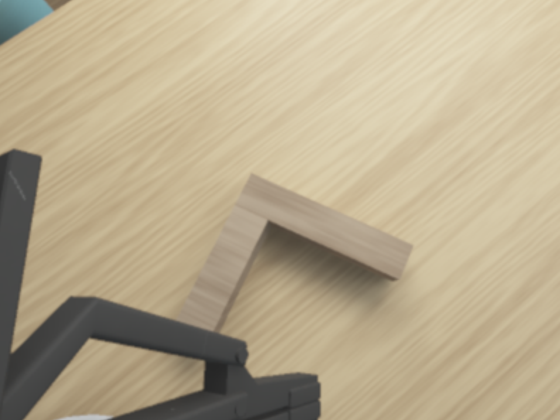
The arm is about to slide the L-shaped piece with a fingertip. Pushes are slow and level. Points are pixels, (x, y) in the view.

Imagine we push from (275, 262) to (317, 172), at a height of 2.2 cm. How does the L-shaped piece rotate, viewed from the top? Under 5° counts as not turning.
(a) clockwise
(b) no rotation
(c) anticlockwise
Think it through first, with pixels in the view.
In the view, it goes mostly up.
The center of mass is at (282, 246).
The push's line passes through the center of mass.
Pushing up, through the center of mass, slides it with almost no turn.
Answer: b
